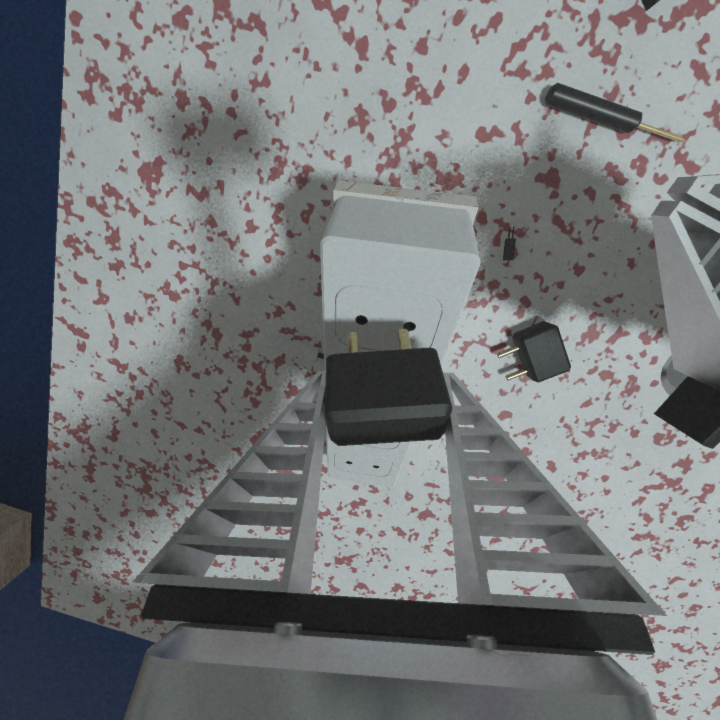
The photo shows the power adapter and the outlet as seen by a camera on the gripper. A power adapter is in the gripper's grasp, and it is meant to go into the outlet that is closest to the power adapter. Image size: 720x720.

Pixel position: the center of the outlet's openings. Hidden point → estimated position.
(385, 323)
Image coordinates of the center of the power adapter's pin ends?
(377, 333)
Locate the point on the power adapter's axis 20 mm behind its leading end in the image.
(382, 374)
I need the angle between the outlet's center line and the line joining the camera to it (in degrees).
42
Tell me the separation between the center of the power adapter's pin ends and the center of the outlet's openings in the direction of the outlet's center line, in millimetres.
6
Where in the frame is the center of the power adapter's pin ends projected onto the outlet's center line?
(384, 333)
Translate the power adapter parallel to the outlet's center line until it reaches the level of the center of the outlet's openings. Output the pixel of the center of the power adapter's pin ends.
(379, 323)
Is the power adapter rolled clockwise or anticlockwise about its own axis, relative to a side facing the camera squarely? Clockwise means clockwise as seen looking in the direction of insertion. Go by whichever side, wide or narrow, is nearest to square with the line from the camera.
Clockwise
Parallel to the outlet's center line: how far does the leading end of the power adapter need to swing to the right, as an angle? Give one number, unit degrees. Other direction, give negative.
10
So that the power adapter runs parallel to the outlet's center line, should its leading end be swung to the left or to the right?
Right
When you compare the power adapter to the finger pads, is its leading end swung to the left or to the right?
Left
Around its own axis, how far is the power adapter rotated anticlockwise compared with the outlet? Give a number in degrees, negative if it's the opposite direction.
7
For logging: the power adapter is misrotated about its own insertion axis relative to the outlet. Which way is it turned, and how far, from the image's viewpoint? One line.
counterclockwise 7 degrees
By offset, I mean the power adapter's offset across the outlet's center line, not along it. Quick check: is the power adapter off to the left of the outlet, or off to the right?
It's off to the left.
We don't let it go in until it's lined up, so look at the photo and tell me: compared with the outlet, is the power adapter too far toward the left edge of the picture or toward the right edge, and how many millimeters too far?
Toward the left edge, 3 mm
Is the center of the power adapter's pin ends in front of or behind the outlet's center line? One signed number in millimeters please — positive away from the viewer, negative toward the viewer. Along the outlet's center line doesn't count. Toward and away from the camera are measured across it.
0
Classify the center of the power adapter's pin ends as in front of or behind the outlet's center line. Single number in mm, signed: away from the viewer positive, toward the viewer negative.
0
